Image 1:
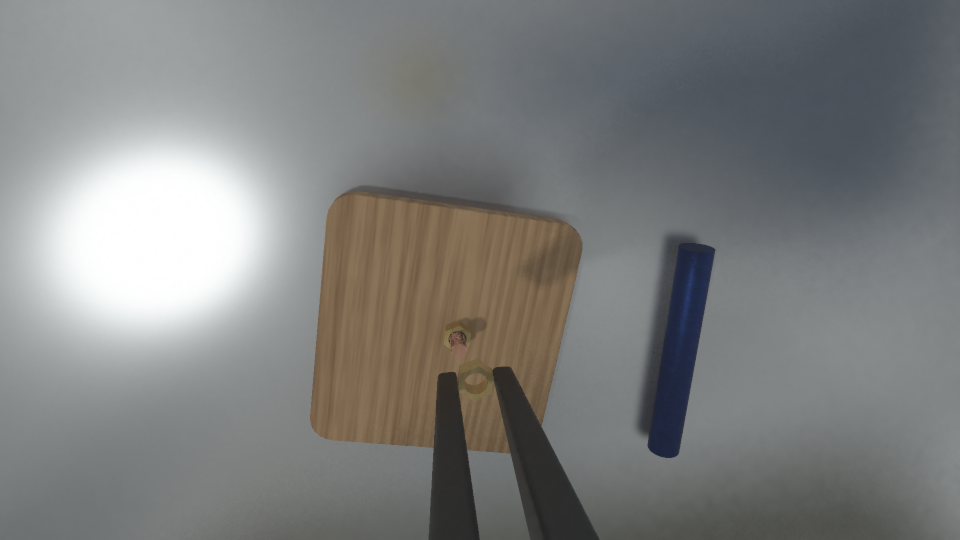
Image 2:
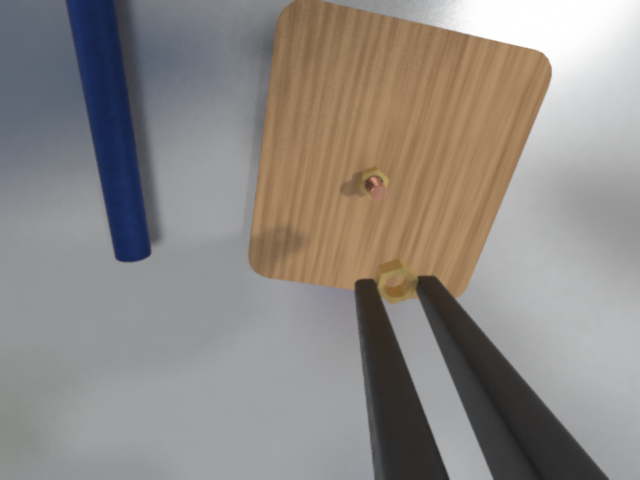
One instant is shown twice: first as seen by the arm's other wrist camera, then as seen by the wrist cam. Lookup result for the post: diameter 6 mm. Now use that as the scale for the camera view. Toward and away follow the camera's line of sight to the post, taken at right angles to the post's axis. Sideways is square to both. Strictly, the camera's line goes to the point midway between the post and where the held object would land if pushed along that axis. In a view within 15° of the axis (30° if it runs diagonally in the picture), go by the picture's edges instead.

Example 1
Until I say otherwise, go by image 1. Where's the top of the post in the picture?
(459, 351)
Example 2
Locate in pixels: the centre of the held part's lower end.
(474, 374)
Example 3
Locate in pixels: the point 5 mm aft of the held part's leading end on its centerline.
(475, 383)
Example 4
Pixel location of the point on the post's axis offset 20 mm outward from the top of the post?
(463, 380)
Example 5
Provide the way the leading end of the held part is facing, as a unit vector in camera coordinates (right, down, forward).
[-0.10, -0.32, 0.94]
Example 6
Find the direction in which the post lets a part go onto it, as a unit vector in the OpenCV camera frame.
[-0.10, -0.32, 0.94]
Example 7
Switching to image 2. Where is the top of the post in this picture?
(379, 193)
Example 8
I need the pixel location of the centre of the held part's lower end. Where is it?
(393, 276)
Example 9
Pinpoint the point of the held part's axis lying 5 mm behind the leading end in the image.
(397, 286)
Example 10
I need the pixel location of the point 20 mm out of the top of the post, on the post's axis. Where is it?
(391, 215)
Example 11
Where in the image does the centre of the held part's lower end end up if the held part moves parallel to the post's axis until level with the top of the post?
(371, 223)
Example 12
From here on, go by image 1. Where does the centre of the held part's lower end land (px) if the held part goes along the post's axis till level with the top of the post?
(464, 323)
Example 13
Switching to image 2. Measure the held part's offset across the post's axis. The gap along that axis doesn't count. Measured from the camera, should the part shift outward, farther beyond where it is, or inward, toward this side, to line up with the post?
Inward
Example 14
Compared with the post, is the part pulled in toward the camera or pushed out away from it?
Pushed out
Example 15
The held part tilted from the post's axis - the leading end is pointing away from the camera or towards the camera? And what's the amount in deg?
0.0°
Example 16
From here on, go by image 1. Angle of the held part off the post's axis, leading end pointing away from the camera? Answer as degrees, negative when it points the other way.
0.0
